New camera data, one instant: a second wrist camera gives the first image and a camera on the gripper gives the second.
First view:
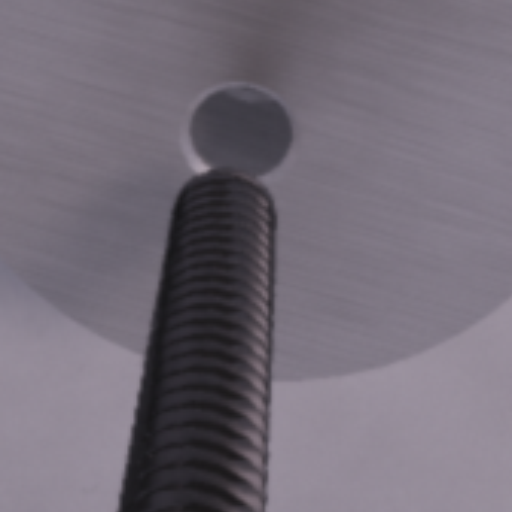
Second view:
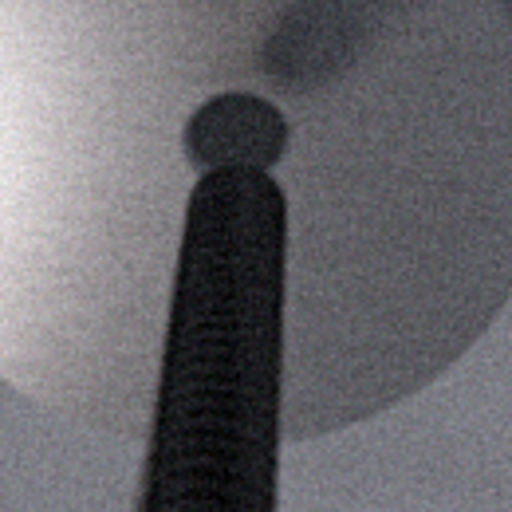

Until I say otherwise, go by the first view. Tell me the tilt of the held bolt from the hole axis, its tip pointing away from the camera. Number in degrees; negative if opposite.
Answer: -1
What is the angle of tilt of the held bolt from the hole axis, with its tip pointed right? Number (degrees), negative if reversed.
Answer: -3
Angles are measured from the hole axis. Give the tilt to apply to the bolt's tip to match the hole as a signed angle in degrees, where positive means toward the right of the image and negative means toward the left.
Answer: +3°
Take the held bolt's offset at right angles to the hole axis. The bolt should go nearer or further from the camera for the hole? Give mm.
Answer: Nearer, 1 mm.
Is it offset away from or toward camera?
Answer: Away
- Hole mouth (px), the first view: (240, 137)
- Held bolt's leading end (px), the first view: (224, 211)
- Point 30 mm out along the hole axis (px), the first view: (211, 280)
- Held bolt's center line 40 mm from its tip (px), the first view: (194, 488)
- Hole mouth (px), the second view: (239, 140)
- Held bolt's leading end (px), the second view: (237, 204)
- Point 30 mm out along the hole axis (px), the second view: (236, 295)
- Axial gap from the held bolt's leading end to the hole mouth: 15 mm
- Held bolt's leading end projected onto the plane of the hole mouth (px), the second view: (238, 133)
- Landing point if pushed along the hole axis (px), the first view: (238, 144)
